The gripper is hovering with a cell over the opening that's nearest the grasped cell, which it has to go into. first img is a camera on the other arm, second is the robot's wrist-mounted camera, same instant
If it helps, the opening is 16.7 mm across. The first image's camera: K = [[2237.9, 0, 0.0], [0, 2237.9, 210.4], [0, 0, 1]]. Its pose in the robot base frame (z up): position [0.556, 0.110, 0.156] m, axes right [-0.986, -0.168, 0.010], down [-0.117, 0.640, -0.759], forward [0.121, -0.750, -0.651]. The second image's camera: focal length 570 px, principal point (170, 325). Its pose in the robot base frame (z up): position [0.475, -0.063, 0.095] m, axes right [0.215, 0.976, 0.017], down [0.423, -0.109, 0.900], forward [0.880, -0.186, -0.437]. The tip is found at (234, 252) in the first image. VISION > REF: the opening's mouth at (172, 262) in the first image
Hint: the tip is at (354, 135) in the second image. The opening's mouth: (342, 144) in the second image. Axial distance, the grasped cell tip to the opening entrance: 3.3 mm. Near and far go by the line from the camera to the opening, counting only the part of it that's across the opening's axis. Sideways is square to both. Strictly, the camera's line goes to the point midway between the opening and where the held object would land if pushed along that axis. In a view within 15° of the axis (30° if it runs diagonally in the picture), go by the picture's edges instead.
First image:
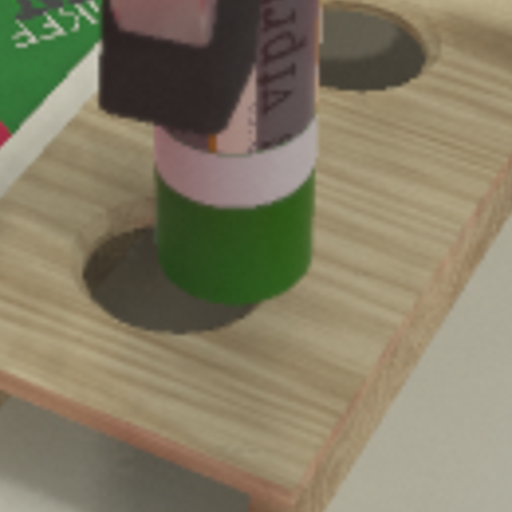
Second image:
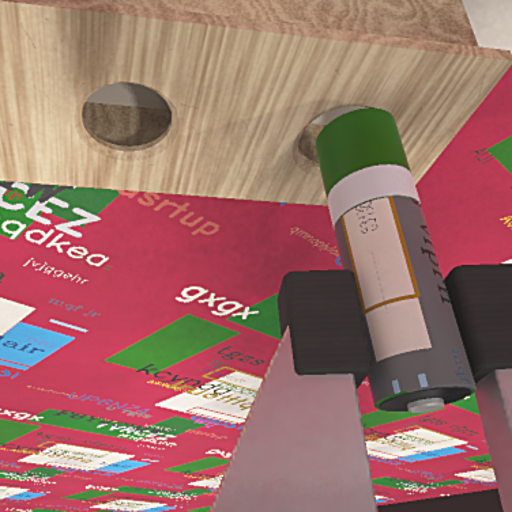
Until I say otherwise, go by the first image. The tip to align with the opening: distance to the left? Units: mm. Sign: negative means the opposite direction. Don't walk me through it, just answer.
5.7
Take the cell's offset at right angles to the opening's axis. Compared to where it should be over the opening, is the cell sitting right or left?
right
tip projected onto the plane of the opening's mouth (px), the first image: (231, 279)
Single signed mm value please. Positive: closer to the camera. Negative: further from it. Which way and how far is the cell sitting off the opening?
1.5
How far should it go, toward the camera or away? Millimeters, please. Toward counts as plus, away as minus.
-1.5 mm
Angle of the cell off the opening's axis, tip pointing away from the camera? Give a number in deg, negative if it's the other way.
3
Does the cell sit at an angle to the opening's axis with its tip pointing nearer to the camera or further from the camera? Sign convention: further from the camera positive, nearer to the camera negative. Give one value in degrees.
3
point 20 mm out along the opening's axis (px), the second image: (359, 229)
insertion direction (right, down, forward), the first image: [-0.01, 0.76, 0.65]
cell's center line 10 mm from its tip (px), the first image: (234, 172)
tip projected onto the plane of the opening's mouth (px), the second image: (351, 121)
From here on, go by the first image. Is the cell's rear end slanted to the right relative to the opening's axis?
no
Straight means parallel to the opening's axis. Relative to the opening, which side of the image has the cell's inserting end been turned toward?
Right
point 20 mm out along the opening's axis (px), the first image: (185, 93)
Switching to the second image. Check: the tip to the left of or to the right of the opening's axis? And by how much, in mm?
right, 2.3 mm
